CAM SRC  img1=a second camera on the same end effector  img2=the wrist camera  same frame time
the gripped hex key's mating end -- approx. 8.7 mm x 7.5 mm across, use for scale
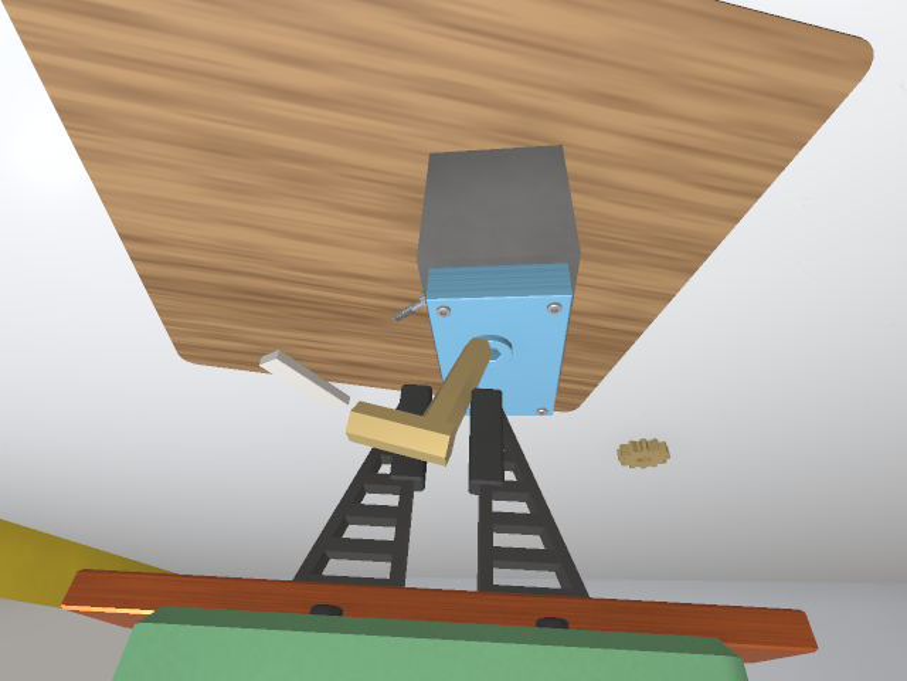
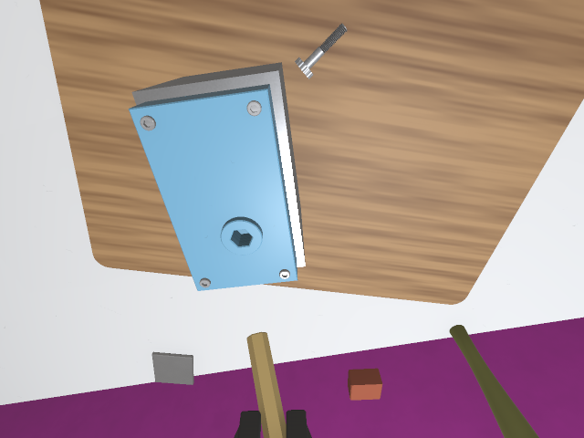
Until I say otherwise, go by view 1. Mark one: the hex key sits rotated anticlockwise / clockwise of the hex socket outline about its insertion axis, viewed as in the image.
clockwise
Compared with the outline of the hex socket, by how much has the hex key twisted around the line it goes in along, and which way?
Clockwise, 7°.
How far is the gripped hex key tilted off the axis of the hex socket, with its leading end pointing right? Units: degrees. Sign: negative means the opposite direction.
11
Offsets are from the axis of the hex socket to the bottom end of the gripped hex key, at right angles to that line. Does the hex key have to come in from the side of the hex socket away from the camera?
No
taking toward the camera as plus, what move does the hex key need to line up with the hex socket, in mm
-34.2 mm
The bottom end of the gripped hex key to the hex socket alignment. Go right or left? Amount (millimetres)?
3.4 mm right
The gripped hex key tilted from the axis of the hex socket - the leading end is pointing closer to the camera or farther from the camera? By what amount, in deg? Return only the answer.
32° farther
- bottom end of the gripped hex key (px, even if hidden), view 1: (479, 349)
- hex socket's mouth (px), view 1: (489, 355)
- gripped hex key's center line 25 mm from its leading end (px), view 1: (458, 387)
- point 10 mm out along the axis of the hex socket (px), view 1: (489, 377)
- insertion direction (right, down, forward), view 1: [0.04, -0.81, 0.59]
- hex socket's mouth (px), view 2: (241, 238)
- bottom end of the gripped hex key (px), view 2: (256, 334)
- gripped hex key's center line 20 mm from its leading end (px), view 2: (266, 387)
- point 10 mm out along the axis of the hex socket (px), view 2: (237, 252)
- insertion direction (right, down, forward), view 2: [-0.01, -0.50, 0.87]
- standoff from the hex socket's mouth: 21.5 mm
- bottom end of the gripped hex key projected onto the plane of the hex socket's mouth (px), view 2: (260, 297)
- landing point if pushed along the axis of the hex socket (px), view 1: (479, 295)
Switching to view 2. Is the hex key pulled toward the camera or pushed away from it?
pushed
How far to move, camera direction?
31.9 mm toward the camera.
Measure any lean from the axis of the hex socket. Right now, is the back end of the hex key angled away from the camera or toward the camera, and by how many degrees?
Away from the camera, 28 degrees
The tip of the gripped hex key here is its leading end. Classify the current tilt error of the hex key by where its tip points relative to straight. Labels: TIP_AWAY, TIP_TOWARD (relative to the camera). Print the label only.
TIP_TOWARD
